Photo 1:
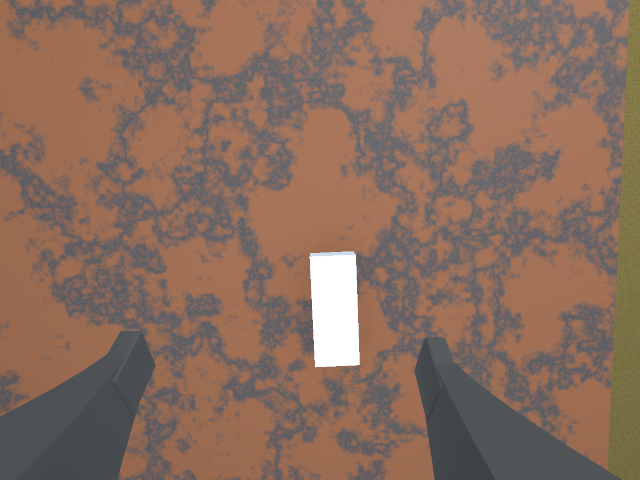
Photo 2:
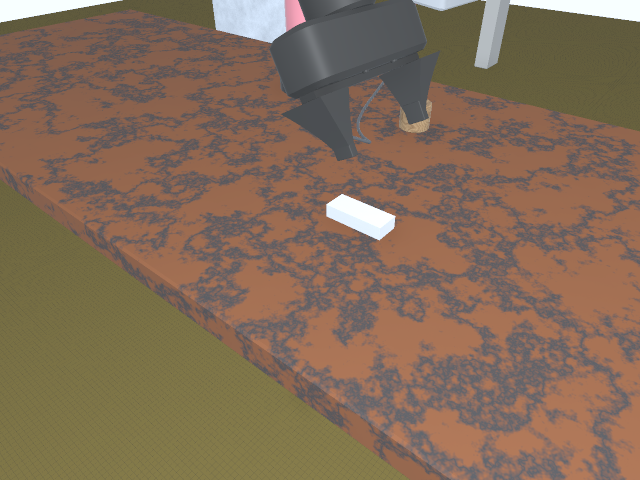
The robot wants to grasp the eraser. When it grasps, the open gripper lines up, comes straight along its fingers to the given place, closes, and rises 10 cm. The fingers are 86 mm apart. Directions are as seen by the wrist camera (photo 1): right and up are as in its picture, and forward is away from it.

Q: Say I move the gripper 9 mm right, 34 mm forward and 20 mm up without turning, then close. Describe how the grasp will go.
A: The fingers miss it, and close on air.

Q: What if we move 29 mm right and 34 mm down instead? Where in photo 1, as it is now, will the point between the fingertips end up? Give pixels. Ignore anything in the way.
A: (375, 458)

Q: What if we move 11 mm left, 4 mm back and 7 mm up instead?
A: (248, 332)
